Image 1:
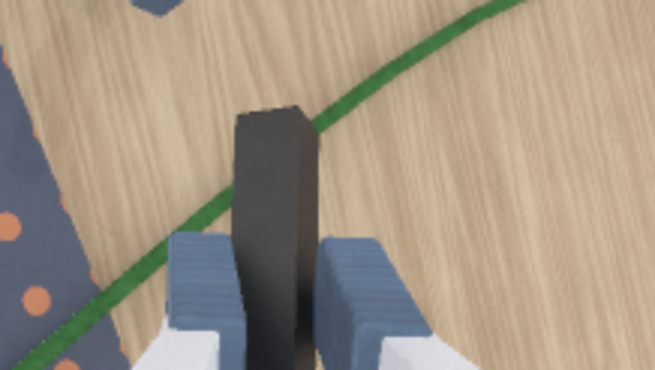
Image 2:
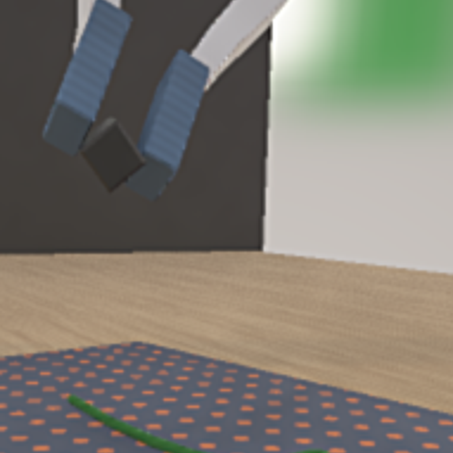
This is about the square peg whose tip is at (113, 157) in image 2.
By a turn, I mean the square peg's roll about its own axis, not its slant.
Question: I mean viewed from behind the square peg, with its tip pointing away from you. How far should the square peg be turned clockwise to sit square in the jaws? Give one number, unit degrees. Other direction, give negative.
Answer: 26
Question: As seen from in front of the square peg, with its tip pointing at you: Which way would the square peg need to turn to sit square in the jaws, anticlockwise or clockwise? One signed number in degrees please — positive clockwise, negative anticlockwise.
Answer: -26
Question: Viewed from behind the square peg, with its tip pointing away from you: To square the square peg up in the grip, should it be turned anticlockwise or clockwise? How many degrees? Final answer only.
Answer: 26° clockwise
